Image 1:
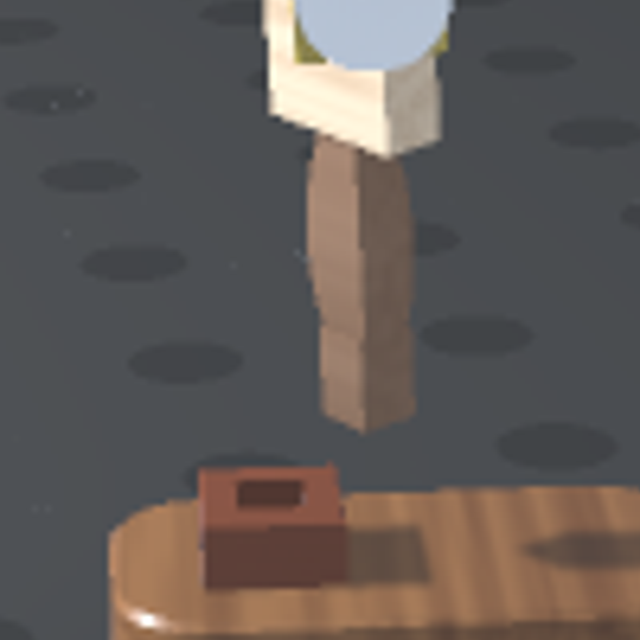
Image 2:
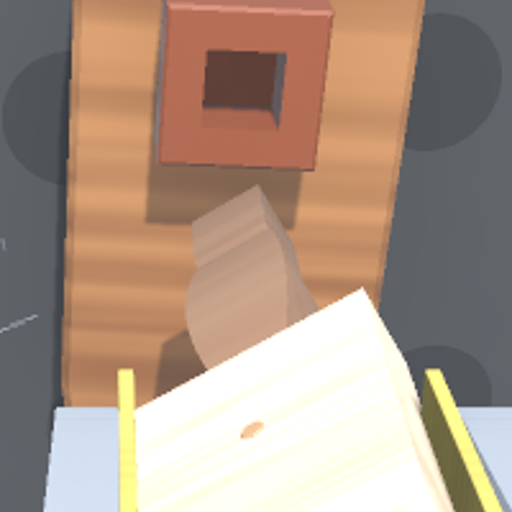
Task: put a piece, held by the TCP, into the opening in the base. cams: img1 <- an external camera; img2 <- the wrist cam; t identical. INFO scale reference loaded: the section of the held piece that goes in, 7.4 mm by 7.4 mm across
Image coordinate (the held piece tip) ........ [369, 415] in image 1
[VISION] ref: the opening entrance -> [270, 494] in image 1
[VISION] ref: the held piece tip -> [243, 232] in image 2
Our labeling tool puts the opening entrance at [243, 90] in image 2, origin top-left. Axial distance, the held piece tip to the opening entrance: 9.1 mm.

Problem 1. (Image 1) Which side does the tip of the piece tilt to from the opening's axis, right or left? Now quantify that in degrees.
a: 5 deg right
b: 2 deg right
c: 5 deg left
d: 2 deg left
b
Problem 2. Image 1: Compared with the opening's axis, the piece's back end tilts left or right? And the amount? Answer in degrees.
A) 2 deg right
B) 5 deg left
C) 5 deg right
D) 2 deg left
D
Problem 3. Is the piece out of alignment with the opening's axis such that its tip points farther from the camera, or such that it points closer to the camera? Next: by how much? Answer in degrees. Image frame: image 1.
Farther, 2 deg
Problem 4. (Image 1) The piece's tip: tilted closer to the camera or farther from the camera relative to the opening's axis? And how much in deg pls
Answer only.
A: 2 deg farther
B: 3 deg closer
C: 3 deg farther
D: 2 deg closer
A
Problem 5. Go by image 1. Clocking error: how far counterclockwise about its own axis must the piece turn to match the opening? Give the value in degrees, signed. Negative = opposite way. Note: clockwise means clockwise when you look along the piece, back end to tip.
-34
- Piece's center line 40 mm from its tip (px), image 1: [352, 85]
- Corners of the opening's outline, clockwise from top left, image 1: [234, 481], [303, 479], [307, 506], [237, 509]
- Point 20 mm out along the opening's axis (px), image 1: [267, 331]
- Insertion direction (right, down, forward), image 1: [0.03, 0.96, 0.28]
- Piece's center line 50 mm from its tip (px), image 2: [279, 482]
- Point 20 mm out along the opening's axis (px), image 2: [259, 158]
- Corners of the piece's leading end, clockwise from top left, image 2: [191, 220], [257, 183], [294, 245], [229, 281]
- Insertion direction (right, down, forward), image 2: [0.00, -0.51, 0.86]
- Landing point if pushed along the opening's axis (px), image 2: [236, 199]
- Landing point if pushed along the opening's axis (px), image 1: [370, 489]
